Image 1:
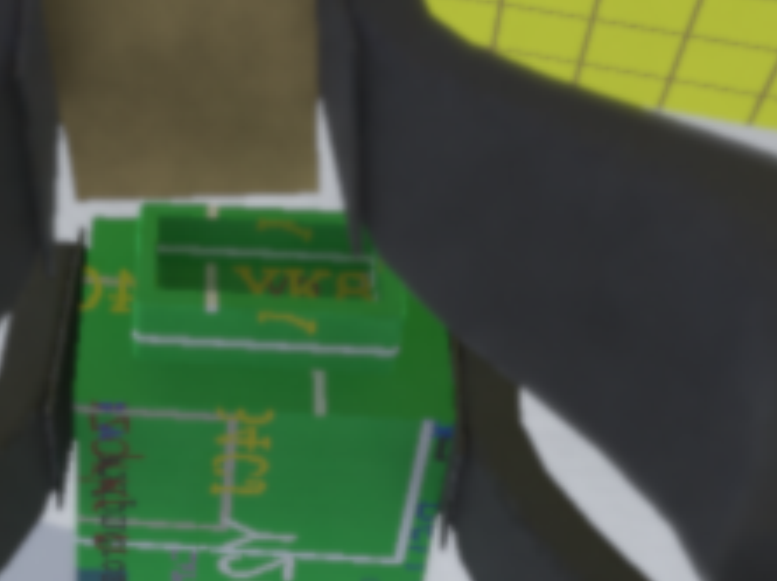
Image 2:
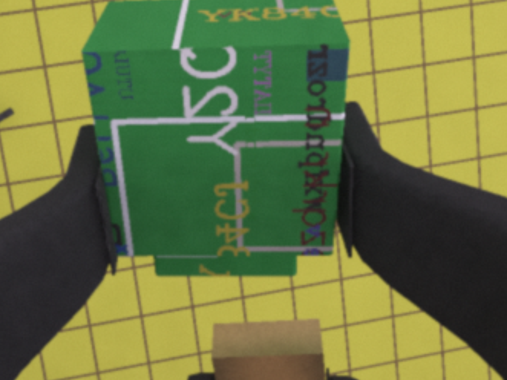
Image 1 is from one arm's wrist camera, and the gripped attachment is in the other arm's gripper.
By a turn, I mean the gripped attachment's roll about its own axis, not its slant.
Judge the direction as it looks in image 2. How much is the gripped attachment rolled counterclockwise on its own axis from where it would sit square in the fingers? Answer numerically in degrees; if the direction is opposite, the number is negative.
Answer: -4

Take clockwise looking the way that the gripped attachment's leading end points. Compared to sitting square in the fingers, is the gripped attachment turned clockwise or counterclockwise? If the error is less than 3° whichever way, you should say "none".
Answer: clockwise

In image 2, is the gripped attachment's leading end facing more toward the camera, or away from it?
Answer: away
